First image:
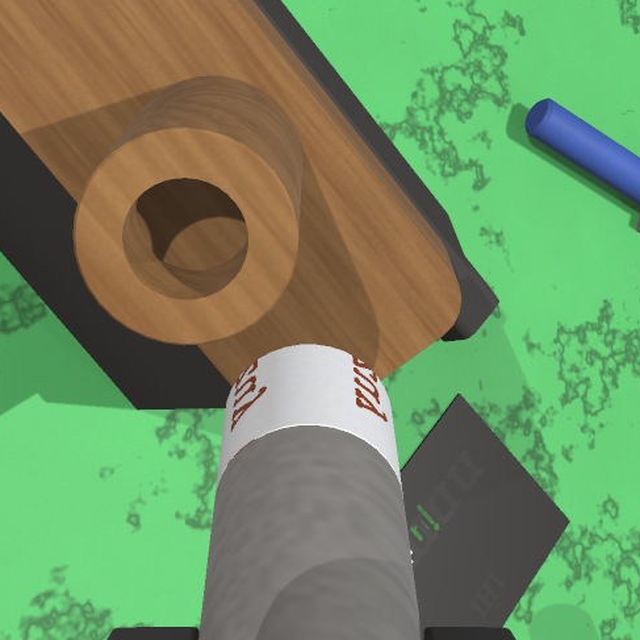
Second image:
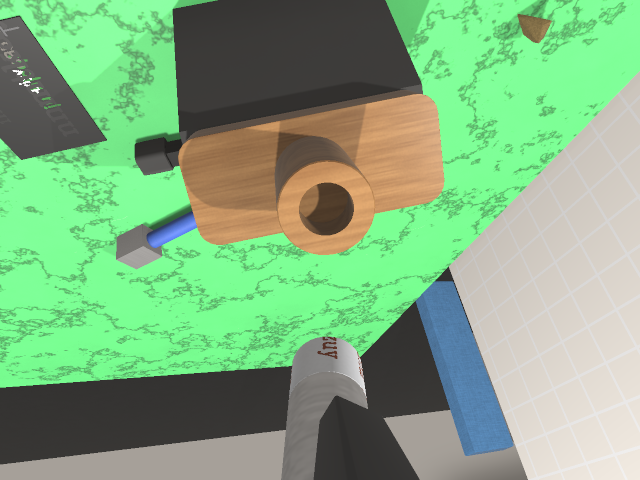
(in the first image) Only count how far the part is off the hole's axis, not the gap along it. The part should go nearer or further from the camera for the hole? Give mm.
Further, 4.9 mm.
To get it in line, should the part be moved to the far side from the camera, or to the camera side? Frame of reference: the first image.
To the far side from the camera, 4.9 mm.
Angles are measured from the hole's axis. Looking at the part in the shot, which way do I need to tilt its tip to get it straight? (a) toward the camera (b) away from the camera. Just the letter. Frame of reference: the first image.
b
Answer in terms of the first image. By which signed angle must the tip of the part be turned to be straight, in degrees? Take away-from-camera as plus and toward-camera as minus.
+6°
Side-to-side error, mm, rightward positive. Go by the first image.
16.2 mm
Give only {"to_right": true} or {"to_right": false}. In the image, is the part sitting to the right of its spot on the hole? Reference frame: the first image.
{"to_right": true}
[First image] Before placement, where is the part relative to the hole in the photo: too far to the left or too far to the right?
It's too far to the right.
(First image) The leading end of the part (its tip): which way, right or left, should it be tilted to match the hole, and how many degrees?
Right, 2°
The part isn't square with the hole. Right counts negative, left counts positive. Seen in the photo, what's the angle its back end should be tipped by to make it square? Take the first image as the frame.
2°
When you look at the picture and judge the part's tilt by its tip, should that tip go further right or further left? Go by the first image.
The tip should go further right.
